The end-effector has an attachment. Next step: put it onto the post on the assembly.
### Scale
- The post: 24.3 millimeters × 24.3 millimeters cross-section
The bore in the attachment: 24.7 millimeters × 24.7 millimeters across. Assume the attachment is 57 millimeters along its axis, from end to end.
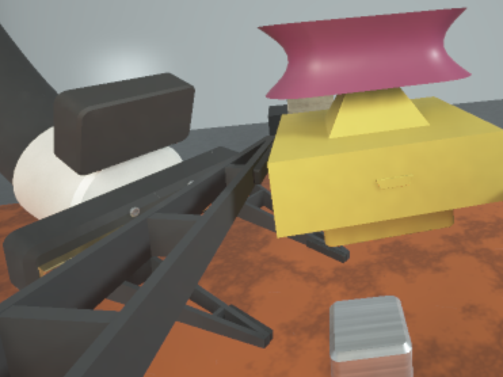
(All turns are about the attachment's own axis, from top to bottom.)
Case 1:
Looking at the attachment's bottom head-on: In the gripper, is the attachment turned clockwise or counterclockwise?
Clockwise
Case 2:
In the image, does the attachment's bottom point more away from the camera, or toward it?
Away
